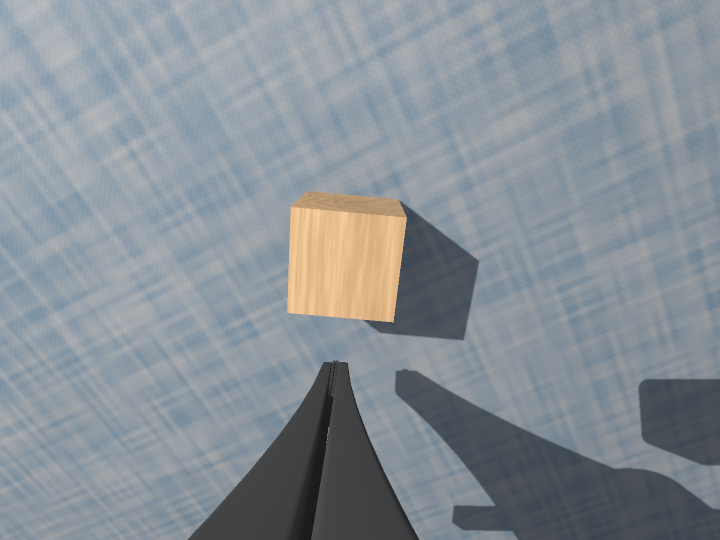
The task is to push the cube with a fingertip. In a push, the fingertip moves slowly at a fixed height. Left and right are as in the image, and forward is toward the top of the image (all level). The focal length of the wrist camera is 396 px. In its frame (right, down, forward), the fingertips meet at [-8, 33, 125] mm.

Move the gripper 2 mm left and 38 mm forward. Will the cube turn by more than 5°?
Yes.
